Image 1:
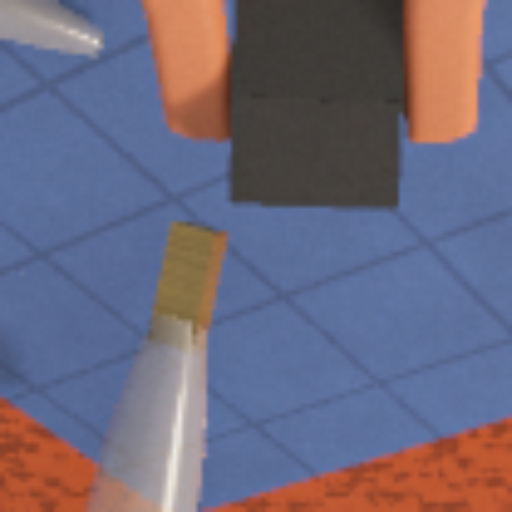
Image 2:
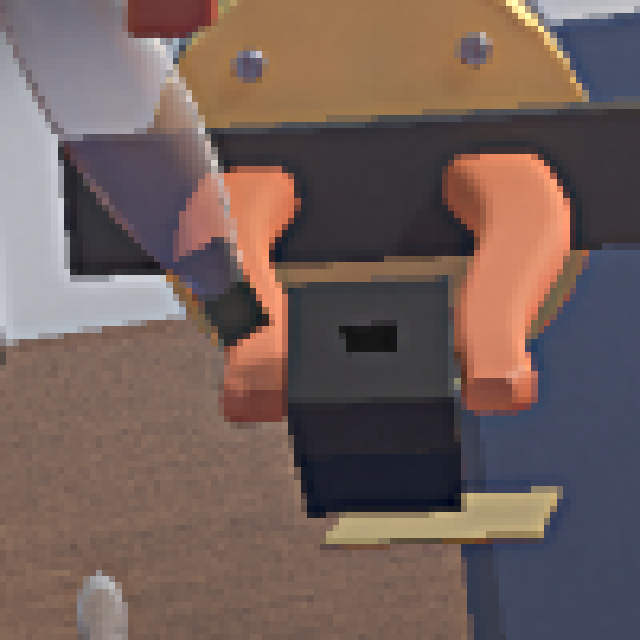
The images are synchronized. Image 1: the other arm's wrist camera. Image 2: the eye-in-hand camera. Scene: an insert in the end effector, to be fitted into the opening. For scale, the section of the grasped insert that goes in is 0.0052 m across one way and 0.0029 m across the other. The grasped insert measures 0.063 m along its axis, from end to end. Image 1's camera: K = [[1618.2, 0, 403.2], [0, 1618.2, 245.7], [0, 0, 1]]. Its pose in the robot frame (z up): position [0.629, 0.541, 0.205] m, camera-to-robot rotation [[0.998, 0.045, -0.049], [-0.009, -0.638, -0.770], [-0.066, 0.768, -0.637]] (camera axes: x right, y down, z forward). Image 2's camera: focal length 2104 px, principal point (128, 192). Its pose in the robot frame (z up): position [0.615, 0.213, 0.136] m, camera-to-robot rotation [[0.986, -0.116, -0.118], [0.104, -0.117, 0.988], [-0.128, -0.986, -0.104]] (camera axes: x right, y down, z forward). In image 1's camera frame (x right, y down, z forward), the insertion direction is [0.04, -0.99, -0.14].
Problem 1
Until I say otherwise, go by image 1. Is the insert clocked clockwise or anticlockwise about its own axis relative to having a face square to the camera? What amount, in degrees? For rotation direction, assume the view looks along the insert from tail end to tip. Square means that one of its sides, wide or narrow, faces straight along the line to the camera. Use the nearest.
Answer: Can't tell exactly from this view: somewhere between 1 degree anticlockwise and 45 degrees anticlockwise. I'd look again from closer, or from another side.
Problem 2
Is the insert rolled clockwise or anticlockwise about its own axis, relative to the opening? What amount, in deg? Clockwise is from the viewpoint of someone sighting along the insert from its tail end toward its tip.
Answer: Hard to tell from this view: somewhere between 16 degrees anticlockwise and 49 degrees anticlockwise. I'd look again from closer, or from another side.
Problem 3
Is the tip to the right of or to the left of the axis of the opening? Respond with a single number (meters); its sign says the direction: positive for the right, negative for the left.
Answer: -0.0117
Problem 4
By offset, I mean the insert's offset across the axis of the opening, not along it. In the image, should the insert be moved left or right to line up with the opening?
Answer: Right
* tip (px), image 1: (200, 226)
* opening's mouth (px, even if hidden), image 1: (316, 199)
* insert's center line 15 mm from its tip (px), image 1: (171, 367)
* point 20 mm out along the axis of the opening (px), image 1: (310, 391)
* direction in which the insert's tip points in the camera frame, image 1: [0.21, -0.97, -0.13]
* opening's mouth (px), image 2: (367, 338)
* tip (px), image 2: (244, 326)
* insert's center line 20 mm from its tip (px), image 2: (179, 213)
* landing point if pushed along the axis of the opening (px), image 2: (248, 343)
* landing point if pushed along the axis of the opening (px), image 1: (200, 195)
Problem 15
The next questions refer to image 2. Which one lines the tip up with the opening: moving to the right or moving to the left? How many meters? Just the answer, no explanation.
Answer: 0.0116 m right
